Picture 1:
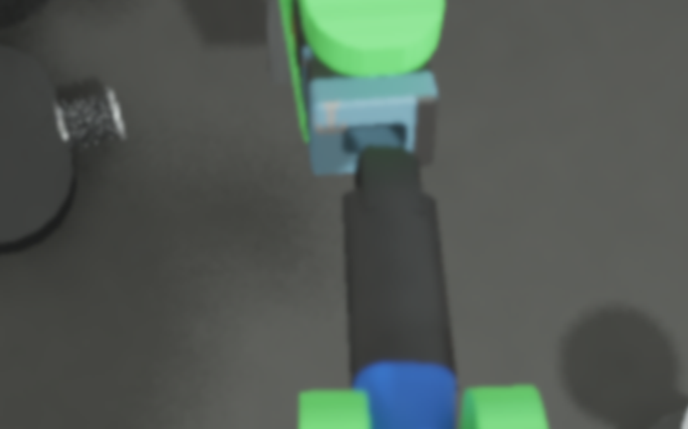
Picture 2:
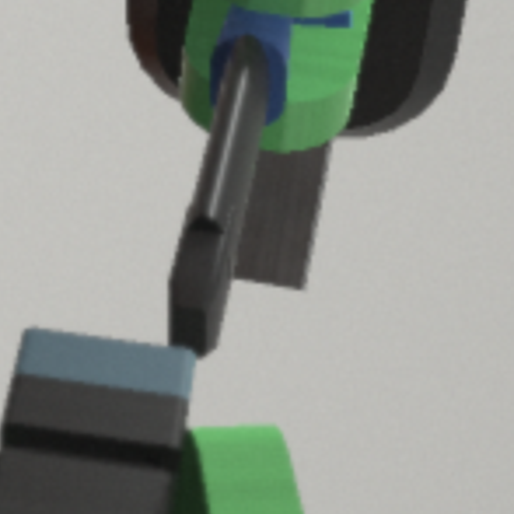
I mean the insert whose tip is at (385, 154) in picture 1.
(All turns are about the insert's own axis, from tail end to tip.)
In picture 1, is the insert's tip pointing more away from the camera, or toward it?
away
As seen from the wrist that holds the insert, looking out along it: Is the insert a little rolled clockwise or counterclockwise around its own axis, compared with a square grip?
clockwise
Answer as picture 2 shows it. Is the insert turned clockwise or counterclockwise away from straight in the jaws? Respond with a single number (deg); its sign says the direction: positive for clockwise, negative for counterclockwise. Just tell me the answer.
-6.0
